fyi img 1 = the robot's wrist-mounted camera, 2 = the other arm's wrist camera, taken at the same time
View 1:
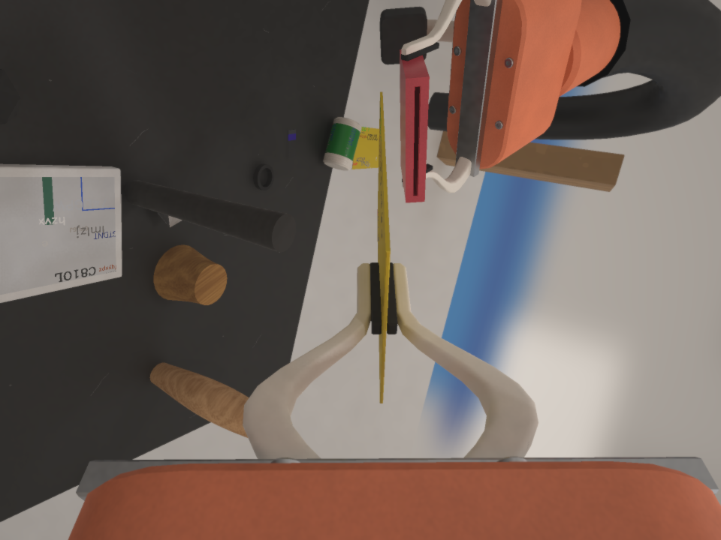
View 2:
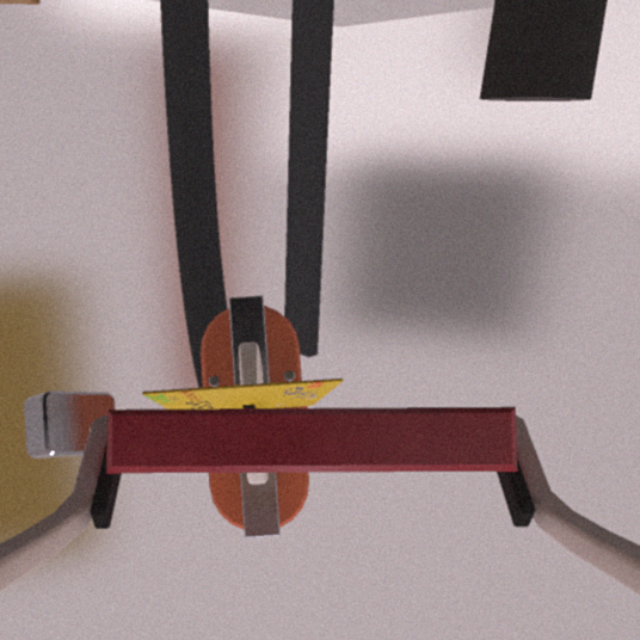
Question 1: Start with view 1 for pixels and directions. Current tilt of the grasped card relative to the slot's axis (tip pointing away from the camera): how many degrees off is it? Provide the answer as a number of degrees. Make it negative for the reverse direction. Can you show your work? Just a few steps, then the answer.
Tip at (379, 164)
50 mm back along its center line: (381, 245)
If it were straight, that would be at (385, 250)
The difference has a component of 5.5 px closer to the camera
At about 2.54 px/mm, that's 5.5 / 2.54 = 2.2 mm
Its rear end leans asin(2.2 / 50) = 3° that way, so its tip points farther from the camera
So: 3
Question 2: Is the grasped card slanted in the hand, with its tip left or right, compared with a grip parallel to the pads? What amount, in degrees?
1 degree right
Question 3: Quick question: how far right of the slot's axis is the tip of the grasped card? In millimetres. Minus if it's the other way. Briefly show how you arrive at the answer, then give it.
Tip at (379, 164), slot at (416, 146)
Gap along the axis ≈ 38.0 mm
Pushed straight in, it lands at (376, 120)
Its miss has a component of 35.5 px left
Scale that way ≈ 2.2 px/mm
Offset = 35.5 / 2.2 = 16.1 mm
So: -16.1
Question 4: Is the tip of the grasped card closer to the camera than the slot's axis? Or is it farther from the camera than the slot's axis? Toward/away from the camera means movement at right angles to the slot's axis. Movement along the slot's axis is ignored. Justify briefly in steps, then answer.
Tip at (379, 164), slot at (416, 146)
Gap along the axis ≈ 38.0 mm
Pushed straight in, it lands at (376, 120)
Its miss has a component of 33.0 px closer to the camera
Scale that way ≈ 2.03 px/mm
Offset = 33.0 / 2.03 = 16.3 mm
So: closer
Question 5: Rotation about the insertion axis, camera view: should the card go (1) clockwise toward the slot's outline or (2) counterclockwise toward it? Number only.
2
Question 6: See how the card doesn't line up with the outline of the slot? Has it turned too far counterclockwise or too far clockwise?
clockwise
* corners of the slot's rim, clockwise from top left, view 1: (414, 88), (419, 87), (417, 195), (413, 195)
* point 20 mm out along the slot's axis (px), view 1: (420, 169)
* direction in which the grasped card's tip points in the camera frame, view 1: [0.02, -0.67, 0.74]
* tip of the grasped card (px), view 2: (243, 386)
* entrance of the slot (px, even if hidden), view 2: (302, 447)
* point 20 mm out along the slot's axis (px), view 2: (299, 450)
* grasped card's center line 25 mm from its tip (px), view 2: (243, 394)
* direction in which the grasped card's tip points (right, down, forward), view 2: [0.03, -0.04, -1.00]
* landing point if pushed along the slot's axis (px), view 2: (233, 364)
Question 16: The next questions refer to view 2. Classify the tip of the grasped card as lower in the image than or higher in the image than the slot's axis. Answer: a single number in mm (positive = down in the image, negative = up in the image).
-17.8
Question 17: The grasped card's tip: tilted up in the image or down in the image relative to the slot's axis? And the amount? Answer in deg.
1 degree down
